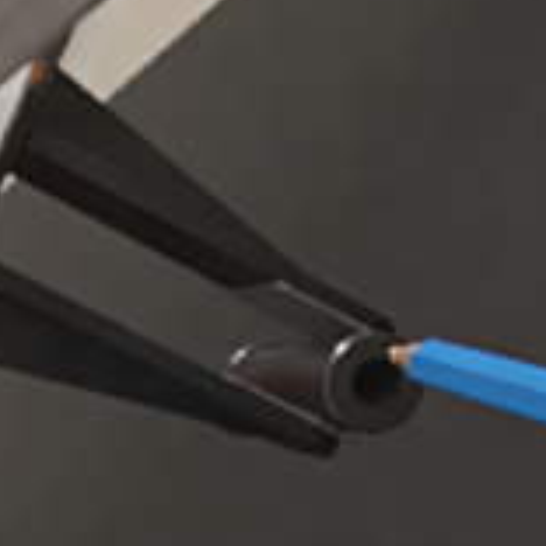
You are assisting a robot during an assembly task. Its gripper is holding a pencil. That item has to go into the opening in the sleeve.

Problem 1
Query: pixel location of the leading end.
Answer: x=391, y=351
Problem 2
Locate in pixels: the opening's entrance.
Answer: x=375, y=382
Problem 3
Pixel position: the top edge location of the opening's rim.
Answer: x=374, y=357
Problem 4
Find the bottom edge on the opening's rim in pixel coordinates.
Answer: x=376, y=407
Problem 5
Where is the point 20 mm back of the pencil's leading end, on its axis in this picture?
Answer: x=465, y=373
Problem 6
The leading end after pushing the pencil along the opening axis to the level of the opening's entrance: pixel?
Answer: x=363, y=354
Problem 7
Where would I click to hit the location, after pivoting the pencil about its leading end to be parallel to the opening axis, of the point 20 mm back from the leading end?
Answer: x=464, y=342
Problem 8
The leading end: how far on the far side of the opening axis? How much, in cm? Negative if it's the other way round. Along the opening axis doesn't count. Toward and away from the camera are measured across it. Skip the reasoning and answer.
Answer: -0.20
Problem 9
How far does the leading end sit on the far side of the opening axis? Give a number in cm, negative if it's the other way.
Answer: -0.20
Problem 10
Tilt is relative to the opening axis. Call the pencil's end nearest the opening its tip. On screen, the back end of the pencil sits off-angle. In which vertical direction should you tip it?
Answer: Up
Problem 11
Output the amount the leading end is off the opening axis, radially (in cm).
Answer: 0.54 cm
